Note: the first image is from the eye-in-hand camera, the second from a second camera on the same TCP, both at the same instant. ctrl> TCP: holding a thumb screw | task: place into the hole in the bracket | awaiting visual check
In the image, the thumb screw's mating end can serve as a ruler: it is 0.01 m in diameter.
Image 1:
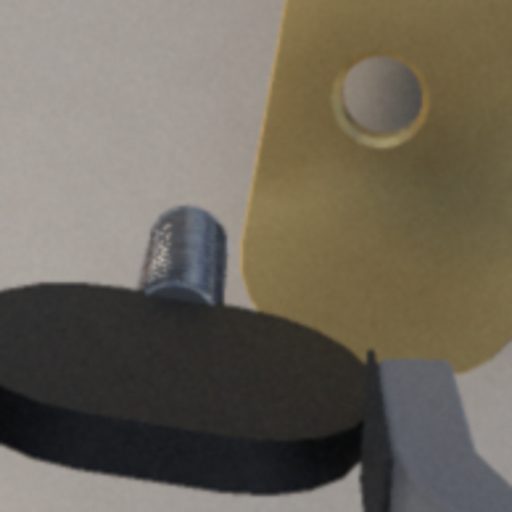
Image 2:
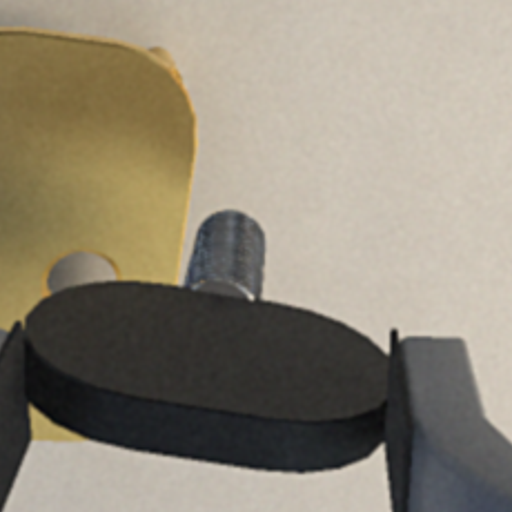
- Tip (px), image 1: (188, 242)
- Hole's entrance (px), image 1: (380, 99)
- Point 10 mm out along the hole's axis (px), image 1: (369, 119)
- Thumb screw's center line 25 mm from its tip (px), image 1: (175, 325)
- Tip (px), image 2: (230, 241)
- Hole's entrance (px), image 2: (82, 286)
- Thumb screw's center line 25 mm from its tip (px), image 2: (218, 317)
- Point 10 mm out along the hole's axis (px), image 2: (85, 313)
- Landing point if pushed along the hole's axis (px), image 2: (210, 193)
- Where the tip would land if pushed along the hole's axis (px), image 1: (227, 191)
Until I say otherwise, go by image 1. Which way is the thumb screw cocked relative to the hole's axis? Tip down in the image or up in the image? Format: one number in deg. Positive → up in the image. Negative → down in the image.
0
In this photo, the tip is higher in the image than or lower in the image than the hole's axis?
Lower
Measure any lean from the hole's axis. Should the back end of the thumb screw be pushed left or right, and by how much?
Left, 12°
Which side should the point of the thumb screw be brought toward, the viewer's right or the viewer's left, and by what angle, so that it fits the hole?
The viewer's right, 12°
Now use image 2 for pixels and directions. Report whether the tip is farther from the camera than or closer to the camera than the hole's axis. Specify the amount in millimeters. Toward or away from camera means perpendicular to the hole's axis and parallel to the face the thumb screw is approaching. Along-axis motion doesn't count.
10 mm closer
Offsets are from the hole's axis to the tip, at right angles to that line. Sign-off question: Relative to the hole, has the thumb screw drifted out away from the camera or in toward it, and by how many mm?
In toward the camera, 10 mm
